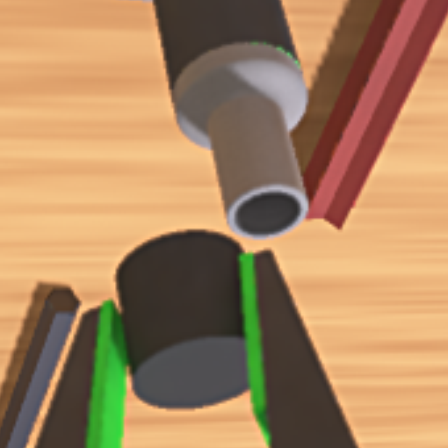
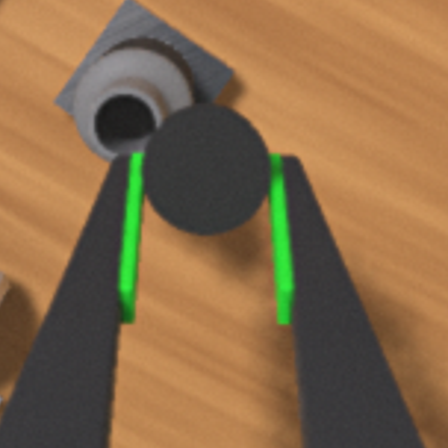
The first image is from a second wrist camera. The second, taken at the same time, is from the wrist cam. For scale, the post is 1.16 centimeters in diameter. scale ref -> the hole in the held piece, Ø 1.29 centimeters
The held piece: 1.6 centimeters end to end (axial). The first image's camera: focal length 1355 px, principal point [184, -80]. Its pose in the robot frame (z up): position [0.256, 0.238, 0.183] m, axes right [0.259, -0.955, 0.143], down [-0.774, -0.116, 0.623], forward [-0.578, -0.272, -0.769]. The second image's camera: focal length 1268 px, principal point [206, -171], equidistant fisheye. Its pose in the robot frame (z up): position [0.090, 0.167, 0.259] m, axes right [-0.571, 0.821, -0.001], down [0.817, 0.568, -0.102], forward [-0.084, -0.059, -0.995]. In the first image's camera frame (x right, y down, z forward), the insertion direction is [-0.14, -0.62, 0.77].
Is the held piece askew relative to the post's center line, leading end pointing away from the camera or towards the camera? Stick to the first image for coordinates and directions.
Towards
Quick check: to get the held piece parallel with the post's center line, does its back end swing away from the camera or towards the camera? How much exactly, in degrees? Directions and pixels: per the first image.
Towards, 5°
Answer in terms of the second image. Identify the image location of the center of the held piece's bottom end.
[206, 162]
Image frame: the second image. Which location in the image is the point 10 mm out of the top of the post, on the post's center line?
[120, 133]
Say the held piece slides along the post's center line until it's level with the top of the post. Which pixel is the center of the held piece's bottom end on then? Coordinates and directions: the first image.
[172, 224]
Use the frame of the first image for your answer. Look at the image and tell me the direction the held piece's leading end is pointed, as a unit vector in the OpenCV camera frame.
[-0.17, -0.68, 0.71]
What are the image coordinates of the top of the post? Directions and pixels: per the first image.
[267, 213]
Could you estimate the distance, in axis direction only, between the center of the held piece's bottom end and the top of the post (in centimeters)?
0.72 cm
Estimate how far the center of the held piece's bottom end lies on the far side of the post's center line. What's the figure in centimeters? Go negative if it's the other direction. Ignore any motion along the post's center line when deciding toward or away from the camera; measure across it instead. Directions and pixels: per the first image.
-0.21
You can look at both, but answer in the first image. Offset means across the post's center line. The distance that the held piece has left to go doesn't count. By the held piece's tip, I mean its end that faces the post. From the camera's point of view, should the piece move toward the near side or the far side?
Toward the far side.
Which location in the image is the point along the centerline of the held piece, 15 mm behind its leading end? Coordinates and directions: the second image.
[206, 170]
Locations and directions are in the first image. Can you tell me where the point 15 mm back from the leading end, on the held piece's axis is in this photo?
[200, 369]
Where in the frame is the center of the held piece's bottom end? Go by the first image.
[180, 266]
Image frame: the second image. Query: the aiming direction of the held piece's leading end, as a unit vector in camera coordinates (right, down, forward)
[0.00, 0.19, 0.98]
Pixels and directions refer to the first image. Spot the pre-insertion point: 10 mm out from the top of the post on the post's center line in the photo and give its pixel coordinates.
[281, 273]
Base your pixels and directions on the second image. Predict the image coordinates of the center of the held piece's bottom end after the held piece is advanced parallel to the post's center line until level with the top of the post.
[206, 155]
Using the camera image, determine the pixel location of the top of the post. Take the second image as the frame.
[124, 124]
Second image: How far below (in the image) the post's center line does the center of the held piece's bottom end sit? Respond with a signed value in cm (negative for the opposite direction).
0.46
